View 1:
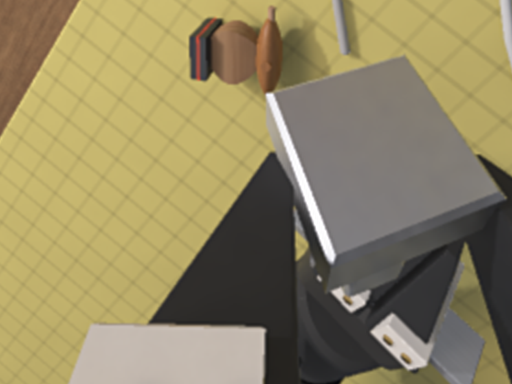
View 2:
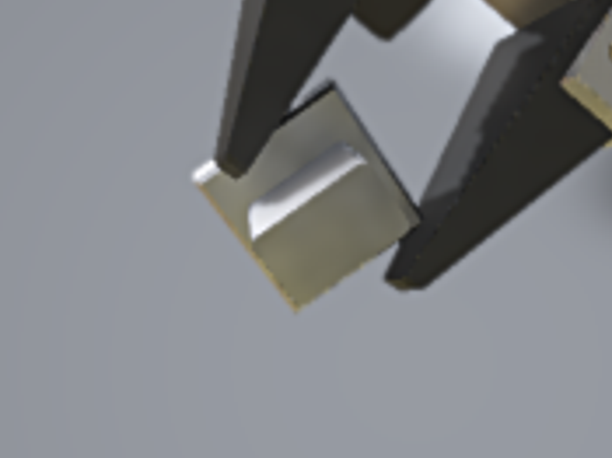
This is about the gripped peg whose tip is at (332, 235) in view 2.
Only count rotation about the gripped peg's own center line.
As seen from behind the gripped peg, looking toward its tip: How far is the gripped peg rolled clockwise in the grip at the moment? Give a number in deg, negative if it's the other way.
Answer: -20
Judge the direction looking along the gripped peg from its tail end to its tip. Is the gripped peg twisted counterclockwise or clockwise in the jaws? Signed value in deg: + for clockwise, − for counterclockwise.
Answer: -20
